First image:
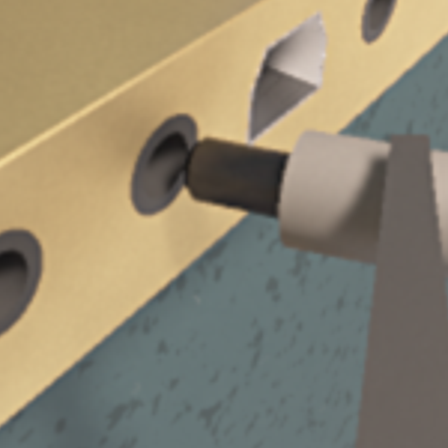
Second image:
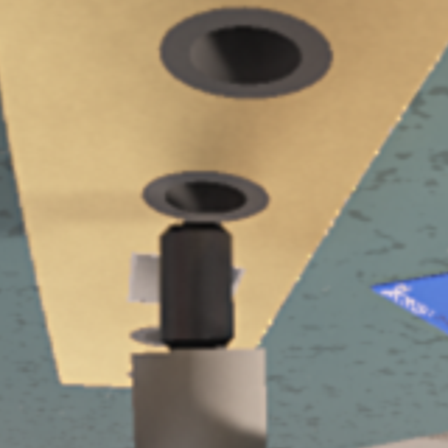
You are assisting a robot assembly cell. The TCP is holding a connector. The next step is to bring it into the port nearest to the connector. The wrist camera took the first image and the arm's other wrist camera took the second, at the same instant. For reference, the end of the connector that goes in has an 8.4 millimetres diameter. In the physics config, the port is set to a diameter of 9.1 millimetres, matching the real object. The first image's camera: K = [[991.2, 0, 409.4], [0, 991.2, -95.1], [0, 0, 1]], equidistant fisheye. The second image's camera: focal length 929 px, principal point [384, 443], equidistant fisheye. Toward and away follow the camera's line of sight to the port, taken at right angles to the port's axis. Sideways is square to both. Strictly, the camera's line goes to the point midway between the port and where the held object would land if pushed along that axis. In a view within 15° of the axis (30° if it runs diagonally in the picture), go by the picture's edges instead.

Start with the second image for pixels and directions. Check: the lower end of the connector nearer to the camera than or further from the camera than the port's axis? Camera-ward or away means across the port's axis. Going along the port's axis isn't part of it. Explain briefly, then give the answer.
The second image: leading end at [195, 225], port at [205, 198]
The first image: leading end at [192, 166], port at [165, 165]
Let g be the gap along the axis, d the offset away from the second image's camera, and s the offset to the right in the second image
s ≈ -0.9 mm
In the second image it looks 3.1 mm out along the axis: 0.91 g + 0.4 d = 3.1
In the first image it looks -1.4 mm across the axis (down is positive): -0.73 d - 0.68 s = -1.4
Solving: g = 2.2 mm, d = 2.8 mm
=> Further
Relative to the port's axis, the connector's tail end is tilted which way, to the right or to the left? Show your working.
Leading end at [195, 225]
20 mm back along its center line: [199, 405]
If it were straight, that would be at [186, 402]
The difference has a component of 13.0 px to the right
At about 9.22 px/mm, that's 13.0 / 9.22 = 1.4 mm
Its tail end leans asin(1.4 / 20) = 4° that way, so its leading end points to the left
=> Right
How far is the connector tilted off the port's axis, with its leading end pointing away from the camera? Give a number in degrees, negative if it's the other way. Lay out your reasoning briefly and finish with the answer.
If it were straight, the connector would be seen about 68° from end-on
It's seen about 81° from end-on
Its tail end leans 81 - 68 = 13° further from the camera, so its leading end points nearer to the camera
=> -13
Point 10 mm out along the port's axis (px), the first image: [231, 197]
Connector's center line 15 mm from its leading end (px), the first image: [306, 190]
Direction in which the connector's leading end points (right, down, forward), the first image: [-0.98, -0.12, 0.19]
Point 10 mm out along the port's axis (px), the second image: [200, 284]
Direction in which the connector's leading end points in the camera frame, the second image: [-0.02, -1.00, -0.09]
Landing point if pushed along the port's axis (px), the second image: [196, 207]
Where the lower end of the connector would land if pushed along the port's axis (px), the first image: [179, 160]
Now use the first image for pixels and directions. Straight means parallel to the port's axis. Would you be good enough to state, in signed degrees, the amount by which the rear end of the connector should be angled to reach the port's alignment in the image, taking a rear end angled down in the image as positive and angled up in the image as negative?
+13°
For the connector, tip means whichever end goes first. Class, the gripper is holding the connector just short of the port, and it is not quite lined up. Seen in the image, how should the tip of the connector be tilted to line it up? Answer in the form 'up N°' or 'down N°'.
up 13°
